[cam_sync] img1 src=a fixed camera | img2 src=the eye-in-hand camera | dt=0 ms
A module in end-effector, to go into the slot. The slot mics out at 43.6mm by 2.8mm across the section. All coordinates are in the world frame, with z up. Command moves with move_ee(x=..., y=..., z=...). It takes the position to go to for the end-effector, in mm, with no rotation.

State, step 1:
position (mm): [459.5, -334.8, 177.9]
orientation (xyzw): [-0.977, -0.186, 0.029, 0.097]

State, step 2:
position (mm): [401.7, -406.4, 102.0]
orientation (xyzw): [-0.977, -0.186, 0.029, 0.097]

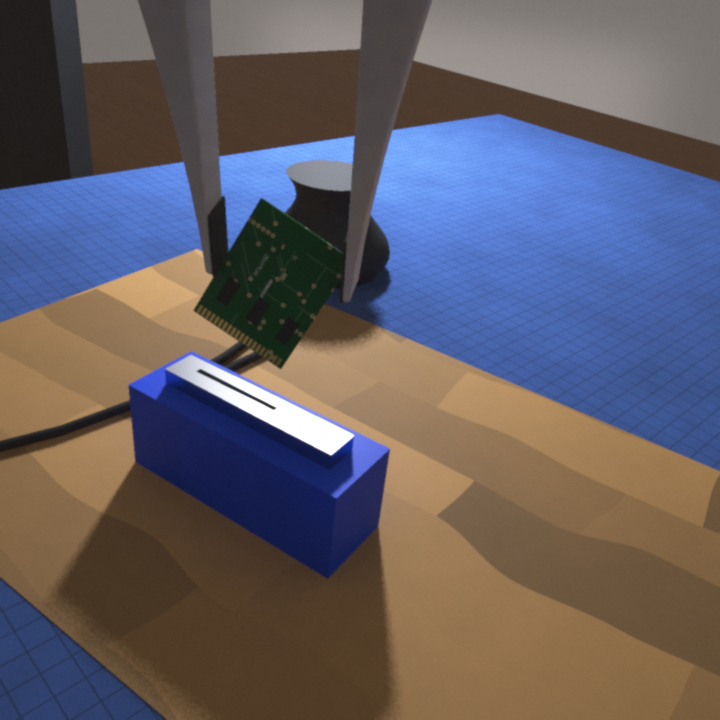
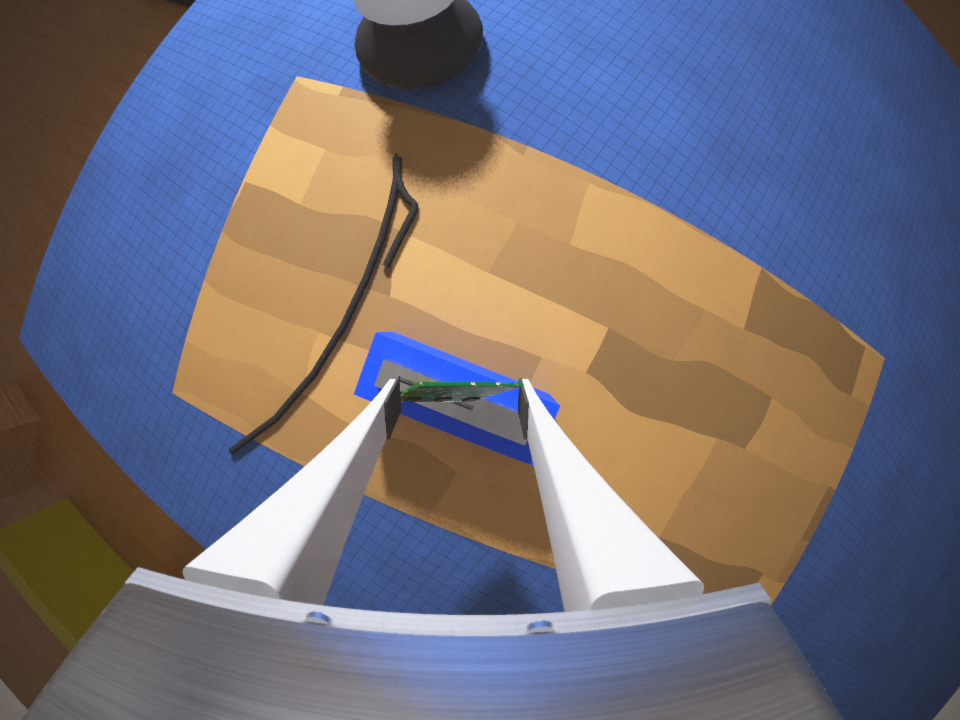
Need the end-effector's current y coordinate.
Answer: -406.4
